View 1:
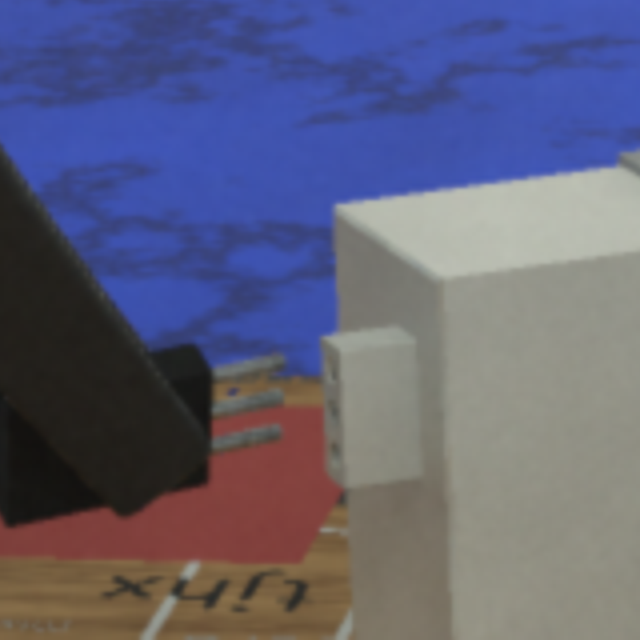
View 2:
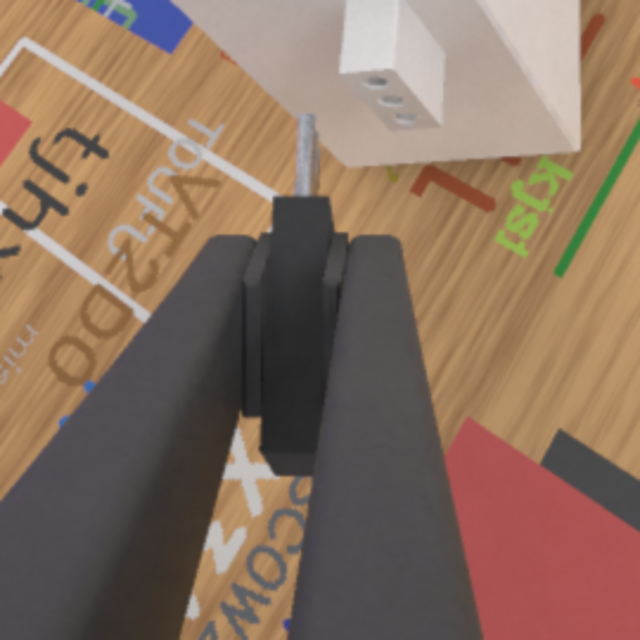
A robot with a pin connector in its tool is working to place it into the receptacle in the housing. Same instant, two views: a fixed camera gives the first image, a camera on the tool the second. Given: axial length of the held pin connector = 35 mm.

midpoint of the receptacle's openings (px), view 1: (333, 413)
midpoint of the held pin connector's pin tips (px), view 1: (281, 397)
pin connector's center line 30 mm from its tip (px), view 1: (40, 447)
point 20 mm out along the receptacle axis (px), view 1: (168, 437)
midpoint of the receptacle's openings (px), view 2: (391, 101)
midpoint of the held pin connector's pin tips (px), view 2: (309, 132)
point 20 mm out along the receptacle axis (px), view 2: (378, 278)
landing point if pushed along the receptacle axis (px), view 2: (312, 109)
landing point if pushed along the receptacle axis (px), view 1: (304, 393)

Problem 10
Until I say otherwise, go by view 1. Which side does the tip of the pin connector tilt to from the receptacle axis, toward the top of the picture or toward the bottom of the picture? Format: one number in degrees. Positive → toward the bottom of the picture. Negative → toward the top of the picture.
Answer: -3

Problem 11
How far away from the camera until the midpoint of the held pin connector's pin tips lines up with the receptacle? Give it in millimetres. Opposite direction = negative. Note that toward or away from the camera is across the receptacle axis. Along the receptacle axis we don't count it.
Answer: -10

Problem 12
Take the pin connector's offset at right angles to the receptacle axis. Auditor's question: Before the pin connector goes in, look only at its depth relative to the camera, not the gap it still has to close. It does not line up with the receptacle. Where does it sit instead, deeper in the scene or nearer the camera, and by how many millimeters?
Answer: Deeper in the scene, 10 mm

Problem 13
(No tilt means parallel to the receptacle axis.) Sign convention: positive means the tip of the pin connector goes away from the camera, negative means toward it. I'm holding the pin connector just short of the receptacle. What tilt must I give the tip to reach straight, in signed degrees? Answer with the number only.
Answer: -2

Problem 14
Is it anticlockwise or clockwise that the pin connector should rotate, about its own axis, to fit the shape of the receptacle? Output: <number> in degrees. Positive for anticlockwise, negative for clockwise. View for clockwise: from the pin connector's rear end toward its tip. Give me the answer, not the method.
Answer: 20

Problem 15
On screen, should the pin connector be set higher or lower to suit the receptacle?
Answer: lower
